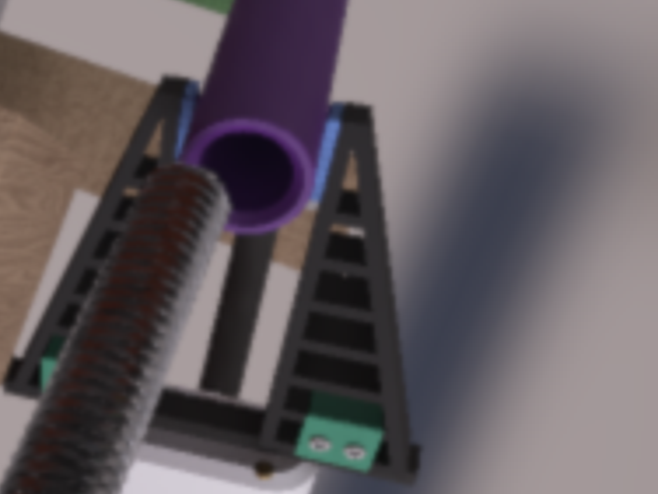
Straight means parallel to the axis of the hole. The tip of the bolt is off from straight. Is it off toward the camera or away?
toward
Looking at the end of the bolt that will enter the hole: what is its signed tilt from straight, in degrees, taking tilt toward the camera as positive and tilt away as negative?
6°
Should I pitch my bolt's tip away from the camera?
Yes.
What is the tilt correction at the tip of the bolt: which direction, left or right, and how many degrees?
Left, 4°
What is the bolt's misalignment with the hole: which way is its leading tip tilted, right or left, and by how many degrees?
Right, 4 degrees
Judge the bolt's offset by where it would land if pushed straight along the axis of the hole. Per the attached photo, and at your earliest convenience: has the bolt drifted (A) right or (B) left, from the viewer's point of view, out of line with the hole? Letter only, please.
B
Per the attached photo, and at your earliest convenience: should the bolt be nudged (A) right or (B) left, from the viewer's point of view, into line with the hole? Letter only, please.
A
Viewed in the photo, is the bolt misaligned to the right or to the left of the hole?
Left
